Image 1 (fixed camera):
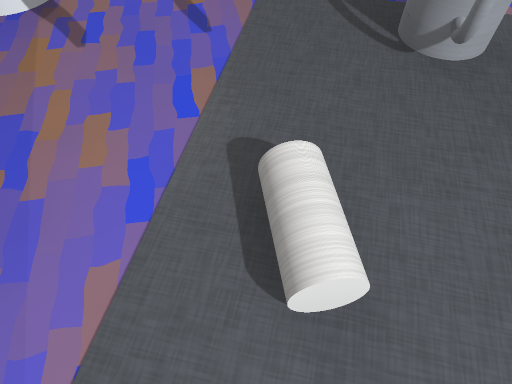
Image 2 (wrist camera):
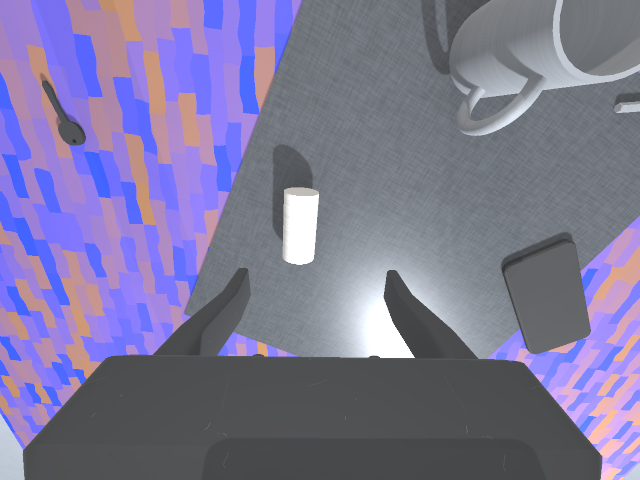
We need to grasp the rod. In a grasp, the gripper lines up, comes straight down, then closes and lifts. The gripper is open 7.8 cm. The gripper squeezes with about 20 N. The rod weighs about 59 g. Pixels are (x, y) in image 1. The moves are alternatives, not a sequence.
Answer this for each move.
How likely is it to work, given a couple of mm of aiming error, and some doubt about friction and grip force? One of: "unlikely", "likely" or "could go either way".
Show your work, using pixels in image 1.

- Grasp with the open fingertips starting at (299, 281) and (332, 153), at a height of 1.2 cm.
Way in: a finger hits the rod at (330, 268).
Answer: unlikely

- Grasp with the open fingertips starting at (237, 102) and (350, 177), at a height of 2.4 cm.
Way in: clear.
The fingers overlap it by 1.0 cm from their tips.
They only catch its edge, so the first finger pushes it aside.
Answer: unlikely
